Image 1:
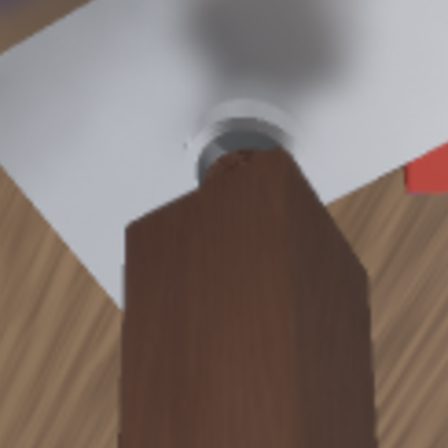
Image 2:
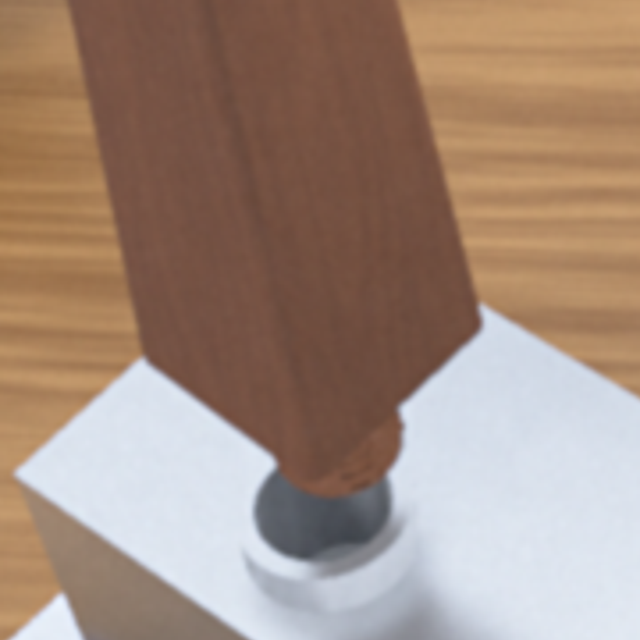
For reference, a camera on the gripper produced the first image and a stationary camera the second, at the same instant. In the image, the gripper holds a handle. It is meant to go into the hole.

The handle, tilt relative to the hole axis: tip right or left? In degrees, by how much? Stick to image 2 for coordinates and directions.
left, 1 degree
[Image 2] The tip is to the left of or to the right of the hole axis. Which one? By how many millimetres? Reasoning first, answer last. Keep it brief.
Tip at (339, 443), hole at (323, 503)
Gap along the axis ≈ 11.7 mm
Pushed straight in, it lands at (354, 501)
Its miss has a component of 30.6 px right
Scale that way ≈ 8.43 px/mm
Offset = 30.6 / 8.43 = 3.6 mm
Final answer: right, 3.6 mm
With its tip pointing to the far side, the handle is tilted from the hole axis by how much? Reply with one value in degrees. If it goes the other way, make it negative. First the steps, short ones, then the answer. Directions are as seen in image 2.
Tip at (339, 443)
50 mm back along its center line: (274, 176)
If it were straight, that would be at (265, 160)
The difference has a component of 17.6 px to the near side
At about 7.0 px/mm, that's 17.6 / 7.0 = 2.5 mm
Its tail end leans asin(2.5 / 50) = 3° that way, so its tip points to the far side
Final answer: +3
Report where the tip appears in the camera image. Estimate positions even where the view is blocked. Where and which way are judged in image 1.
(248, 187)
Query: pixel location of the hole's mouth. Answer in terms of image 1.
(244, 172)
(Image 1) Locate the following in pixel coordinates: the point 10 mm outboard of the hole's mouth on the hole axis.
(241, 201)
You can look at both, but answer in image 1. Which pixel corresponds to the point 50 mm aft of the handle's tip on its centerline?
(250, 370)
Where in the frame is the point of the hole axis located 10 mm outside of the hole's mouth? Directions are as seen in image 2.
(309, 454)
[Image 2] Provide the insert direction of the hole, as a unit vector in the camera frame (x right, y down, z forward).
[0.05, 0.67, 0.74]
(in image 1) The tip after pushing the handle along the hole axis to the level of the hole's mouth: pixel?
(251, 154)
